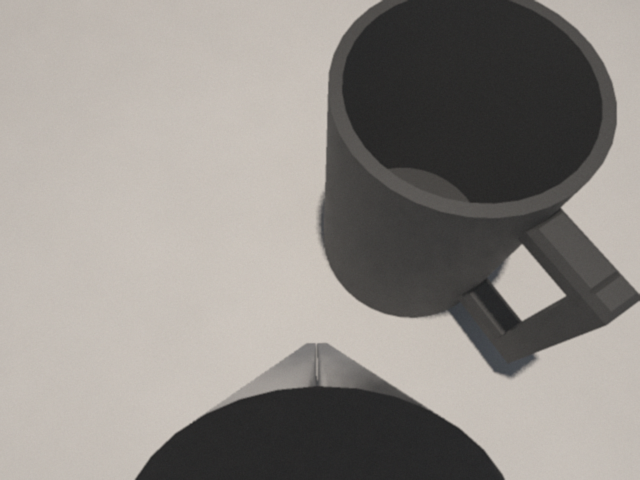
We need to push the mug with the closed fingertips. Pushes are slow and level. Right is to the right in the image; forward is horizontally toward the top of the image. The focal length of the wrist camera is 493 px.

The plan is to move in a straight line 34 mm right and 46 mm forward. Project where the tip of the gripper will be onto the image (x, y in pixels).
[428, 198]

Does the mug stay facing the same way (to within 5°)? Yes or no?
Yes

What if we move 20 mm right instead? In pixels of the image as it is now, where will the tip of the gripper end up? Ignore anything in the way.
[389, 353]

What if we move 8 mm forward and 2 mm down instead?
[318, 326]

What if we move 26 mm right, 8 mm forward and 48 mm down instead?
[388, 352]

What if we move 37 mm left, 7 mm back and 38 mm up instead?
[120, 358]

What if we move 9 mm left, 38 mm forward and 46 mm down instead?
[294, 272]

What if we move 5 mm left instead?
[299, 353]

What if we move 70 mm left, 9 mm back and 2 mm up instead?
[45, 386]

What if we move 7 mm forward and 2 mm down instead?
[316, 328]
